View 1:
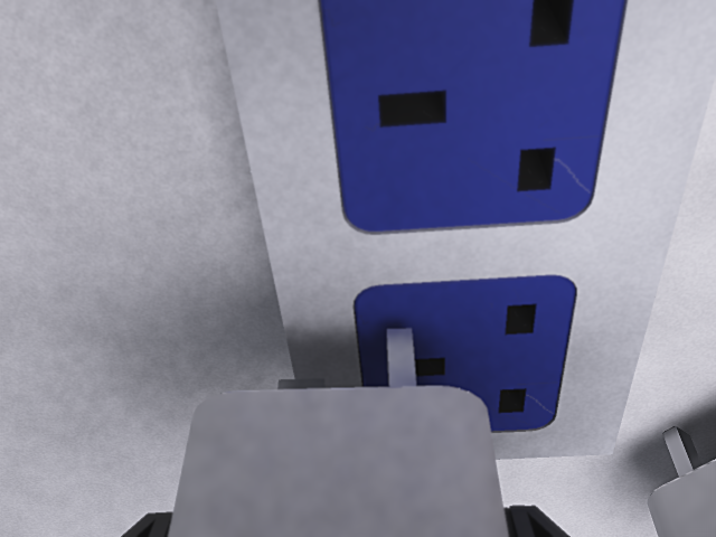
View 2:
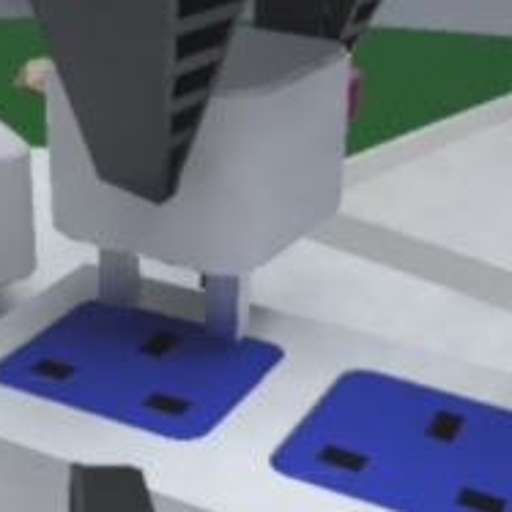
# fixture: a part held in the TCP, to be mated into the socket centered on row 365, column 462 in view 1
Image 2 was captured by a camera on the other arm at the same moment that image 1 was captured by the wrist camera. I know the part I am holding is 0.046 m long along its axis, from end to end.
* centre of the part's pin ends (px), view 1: (344, 383)
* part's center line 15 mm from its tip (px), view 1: (344, 456)
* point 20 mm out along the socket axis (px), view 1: (476, 462)
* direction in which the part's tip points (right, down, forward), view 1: [0.00, -0.66, 0.75]
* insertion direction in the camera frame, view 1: [0.00, -0.66, 0.75]
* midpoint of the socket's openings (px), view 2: (137, 361)
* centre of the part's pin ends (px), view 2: (198, 299)
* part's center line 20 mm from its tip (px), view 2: (200, 197)
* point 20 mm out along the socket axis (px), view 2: (137, 254)
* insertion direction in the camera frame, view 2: [0.05, 0.85, 0.53]
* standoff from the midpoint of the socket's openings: 3 mm
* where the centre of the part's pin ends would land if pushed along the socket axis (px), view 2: (198, 314)
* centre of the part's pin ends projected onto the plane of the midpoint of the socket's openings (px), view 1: (345, 369)
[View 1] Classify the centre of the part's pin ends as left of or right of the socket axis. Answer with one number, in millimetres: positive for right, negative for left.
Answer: -21
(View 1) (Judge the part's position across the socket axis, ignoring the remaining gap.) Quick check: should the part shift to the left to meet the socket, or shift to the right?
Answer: It should shift to the right.
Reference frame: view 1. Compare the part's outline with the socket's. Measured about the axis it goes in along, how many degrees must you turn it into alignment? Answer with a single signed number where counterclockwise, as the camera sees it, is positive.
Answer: +2 degrees
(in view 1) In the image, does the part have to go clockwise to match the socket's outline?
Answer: No.
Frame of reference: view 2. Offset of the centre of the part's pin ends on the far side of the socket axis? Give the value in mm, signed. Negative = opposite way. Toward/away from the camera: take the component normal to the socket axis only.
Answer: 18
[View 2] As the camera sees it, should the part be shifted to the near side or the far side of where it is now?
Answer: the near side
